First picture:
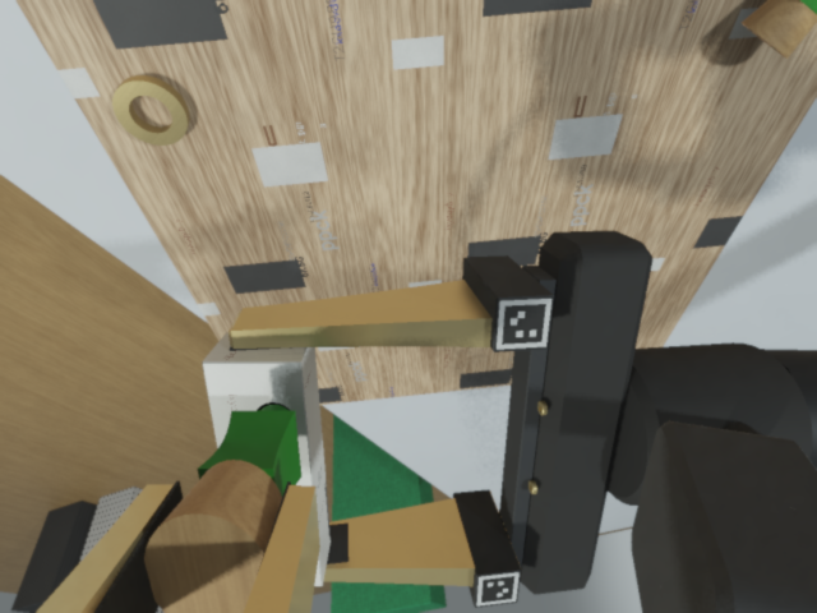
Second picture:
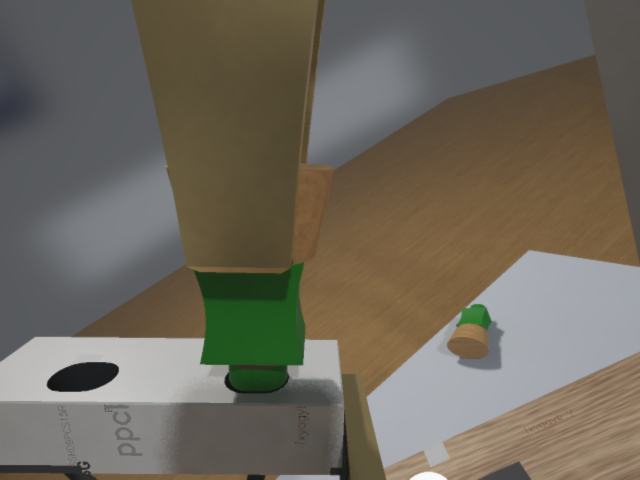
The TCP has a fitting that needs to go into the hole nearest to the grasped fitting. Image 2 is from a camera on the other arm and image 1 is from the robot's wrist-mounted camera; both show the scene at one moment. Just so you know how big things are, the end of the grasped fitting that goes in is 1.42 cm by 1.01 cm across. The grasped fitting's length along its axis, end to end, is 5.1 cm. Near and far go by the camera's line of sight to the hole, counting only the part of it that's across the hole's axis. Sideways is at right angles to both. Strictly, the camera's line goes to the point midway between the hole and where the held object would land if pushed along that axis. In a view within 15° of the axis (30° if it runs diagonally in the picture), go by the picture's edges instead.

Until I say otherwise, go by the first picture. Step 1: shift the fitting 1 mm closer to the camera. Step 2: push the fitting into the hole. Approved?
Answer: Not yet. That move goes the wrong way. Shift the fitting 1 mm farther from the camera. Then guide it straight in.
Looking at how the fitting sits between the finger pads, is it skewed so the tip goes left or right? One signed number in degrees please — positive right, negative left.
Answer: 0
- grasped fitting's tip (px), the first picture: (276, 423)
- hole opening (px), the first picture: (275, 425)
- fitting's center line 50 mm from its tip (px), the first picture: (213, 574)
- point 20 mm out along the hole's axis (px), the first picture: (255, 471)
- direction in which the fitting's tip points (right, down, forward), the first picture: [0.00, -0.37, 0.93]
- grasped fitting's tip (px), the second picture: (258, 378)
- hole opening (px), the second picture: (256, 377)
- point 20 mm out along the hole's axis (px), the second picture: (254, 303)
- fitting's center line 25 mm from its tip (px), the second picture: (255, 284)
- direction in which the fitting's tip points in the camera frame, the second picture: [-0.02, 0.96, 0.27]
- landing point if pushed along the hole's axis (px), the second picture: (258, 379)
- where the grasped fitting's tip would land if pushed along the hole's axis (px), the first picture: (276, 423)
